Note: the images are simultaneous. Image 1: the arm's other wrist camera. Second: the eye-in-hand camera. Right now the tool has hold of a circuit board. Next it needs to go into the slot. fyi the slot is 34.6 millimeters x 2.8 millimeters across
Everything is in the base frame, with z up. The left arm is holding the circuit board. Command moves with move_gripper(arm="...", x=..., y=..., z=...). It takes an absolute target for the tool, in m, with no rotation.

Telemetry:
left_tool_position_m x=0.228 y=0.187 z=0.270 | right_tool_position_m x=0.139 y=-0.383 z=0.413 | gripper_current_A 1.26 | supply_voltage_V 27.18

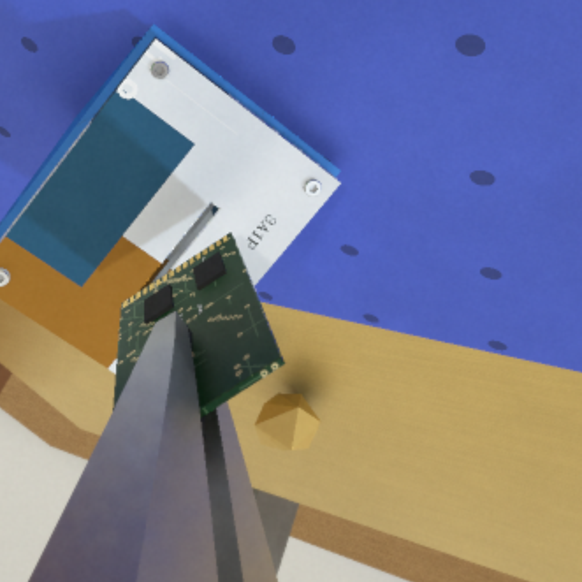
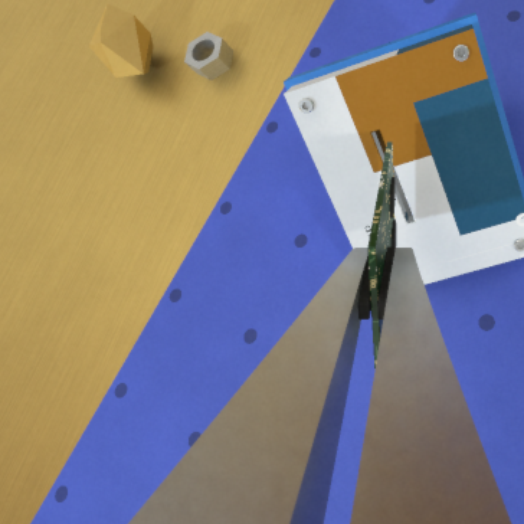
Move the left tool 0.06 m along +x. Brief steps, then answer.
Now at x=0.228 y=0.187 z=0.270
Move by x=0.060 y=0.000 z=0.000
x: 0.228 + 0.060 = 0.288
y: 0.187 + 0.000 = 0.187
z: 0.270 + 0.000 = 0.270
Final answer: move_gripper(arm="left", x=0.288, y=0.187, z=0.270)

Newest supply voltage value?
27.18 V
